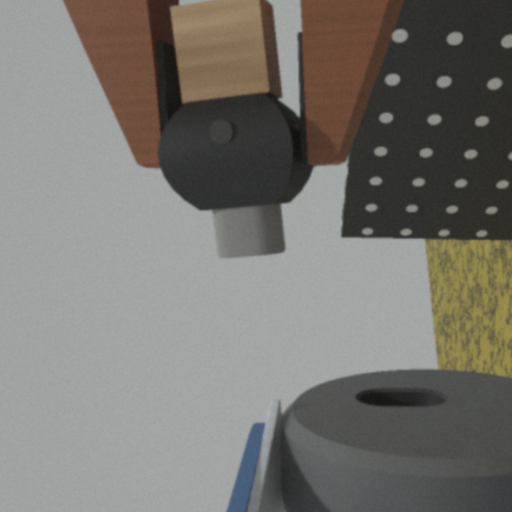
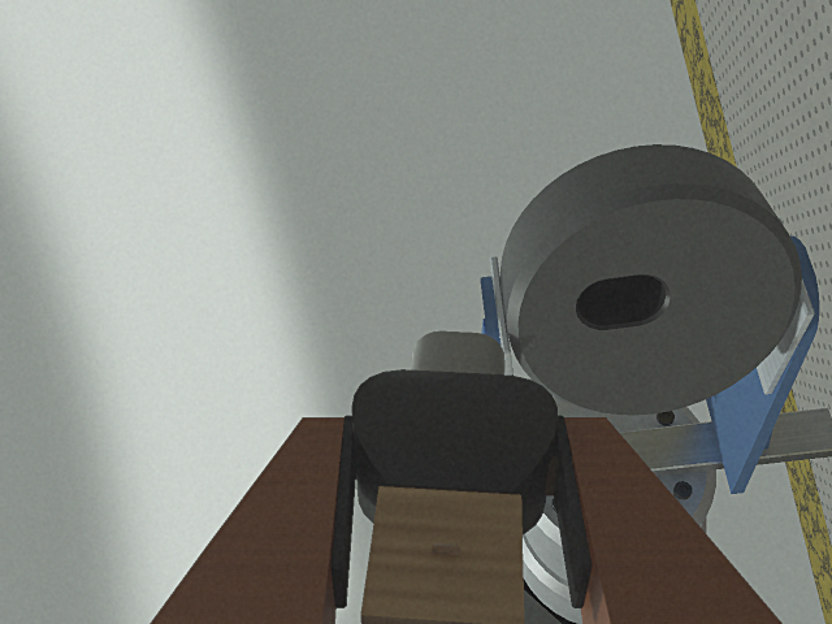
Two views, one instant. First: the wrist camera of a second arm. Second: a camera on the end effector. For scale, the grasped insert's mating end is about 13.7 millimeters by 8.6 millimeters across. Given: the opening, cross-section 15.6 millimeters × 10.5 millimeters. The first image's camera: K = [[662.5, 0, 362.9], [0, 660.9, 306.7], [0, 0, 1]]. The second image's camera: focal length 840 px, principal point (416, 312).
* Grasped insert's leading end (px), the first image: (251, 255)
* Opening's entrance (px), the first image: (401, 396)
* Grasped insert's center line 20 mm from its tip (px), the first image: (239, 151)
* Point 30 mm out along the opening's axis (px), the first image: (403, 229)
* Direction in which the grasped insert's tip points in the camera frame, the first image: [0.09, 0.98, 0.16]
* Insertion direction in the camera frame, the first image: [0.00, 0.99, 0.16]
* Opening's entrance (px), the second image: (622, 302)
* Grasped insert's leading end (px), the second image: (458, 352)
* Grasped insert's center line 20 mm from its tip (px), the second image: (452, 453)
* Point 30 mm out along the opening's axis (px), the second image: (663, 422)
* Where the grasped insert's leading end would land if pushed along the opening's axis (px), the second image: (451, 260)
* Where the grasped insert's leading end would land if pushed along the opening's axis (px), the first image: (255, 375)
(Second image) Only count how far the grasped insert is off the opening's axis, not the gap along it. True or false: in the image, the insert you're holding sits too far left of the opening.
True
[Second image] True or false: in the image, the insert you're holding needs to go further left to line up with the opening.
False
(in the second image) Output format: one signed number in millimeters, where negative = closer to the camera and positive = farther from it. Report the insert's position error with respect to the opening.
-17
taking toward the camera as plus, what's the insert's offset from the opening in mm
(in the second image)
+17 mm
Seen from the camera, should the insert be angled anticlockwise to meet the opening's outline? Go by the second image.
Yes
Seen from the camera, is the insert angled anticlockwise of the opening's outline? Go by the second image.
No
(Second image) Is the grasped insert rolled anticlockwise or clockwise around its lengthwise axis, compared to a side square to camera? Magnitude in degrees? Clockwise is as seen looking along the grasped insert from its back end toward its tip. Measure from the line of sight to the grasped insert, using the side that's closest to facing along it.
1° anticlockwise
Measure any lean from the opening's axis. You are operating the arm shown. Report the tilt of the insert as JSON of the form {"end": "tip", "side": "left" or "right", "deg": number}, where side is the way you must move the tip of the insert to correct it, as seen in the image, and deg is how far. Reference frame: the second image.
{"end": "tip", "side": "left", "deg": 5}
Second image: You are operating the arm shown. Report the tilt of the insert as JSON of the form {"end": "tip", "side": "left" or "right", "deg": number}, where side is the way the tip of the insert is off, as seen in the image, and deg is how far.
{"end": "tip", "side": "right", "deg": 5}
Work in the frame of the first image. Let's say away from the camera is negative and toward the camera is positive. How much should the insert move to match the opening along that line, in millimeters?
+17 mm
